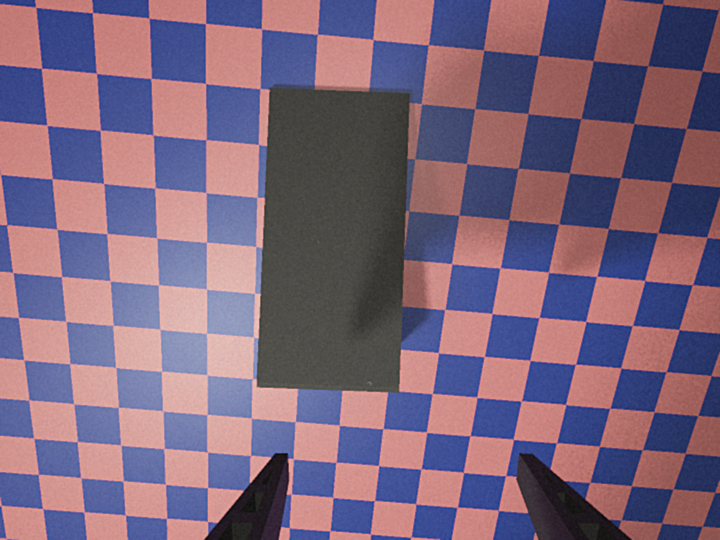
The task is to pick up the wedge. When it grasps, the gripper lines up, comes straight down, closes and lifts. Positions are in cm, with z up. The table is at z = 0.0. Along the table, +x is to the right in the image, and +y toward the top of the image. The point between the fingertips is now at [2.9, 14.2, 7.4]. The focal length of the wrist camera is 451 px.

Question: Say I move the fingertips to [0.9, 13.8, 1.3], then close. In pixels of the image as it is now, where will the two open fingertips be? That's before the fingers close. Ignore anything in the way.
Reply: [264, 368] and [415, 368]

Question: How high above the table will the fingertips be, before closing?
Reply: 1.3 cm

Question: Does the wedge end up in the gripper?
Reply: Yes
